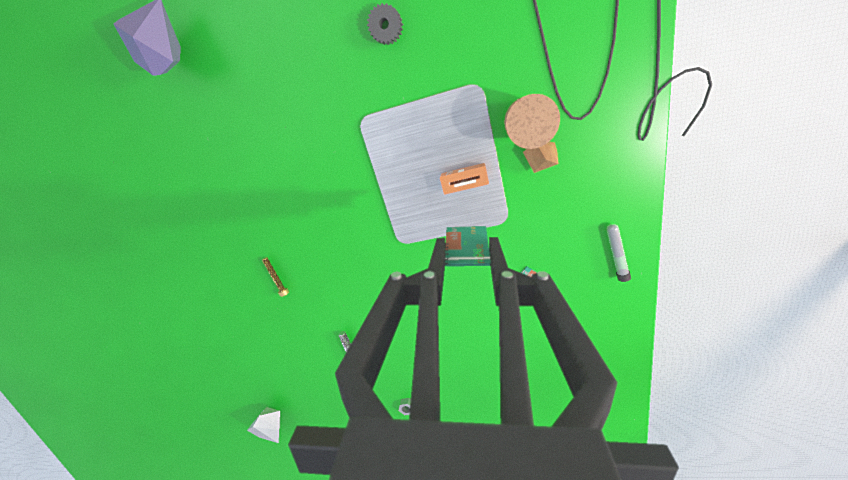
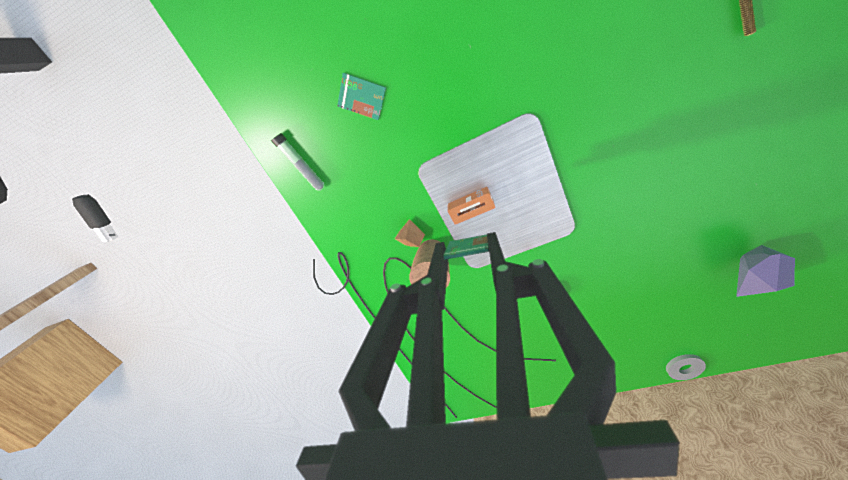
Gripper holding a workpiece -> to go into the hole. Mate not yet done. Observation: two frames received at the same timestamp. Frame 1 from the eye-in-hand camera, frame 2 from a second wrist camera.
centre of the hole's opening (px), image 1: [464, 180]
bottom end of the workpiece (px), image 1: [466, 227]
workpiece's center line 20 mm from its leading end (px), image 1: [467, 249]
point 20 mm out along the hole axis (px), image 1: [463, 186]
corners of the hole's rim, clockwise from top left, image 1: [448, 182], [479, 175], [479, 178], [449, 185]
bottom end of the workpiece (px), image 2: [469, 239]
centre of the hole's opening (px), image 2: [471, 209]
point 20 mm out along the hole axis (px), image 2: [472, 220]
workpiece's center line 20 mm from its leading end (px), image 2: [467, 247]
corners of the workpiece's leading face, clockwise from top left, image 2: [449, 241], [488, 233], [488, 237], [450, 244]
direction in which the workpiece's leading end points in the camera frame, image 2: [0.17, -0.22, 0.96]
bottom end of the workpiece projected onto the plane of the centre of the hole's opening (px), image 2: [465, 195]
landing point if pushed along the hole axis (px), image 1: [467, 197]
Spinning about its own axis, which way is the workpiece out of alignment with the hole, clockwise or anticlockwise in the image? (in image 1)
It's out clockwise.
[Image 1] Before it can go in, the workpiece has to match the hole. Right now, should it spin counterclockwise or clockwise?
counterclockwise
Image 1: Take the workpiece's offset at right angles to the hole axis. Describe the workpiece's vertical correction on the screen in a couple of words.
Move it up
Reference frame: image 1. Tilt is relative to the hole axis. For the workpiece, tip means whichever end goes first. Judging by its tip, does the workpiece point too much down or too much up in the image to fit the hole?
up
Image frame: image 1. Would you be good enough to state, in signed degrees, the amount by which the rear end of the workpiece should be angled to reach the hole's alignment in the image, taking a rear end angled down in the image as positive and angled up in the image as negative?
-18°
